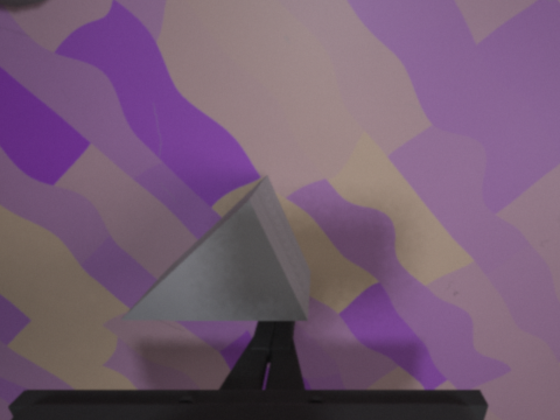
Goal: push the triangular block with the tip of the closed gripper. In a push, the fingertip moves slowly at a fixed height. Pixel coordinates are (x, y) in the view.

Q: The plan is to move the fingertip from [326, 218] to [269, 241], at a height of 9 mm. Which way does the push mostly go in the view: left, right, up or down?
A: left

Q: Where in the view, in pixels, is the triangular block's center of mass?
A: [237, 260]

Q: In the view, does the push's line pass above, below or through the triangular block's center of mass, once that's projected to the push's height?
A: Through it

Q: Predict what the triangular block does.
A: It slides along with almost no turn.
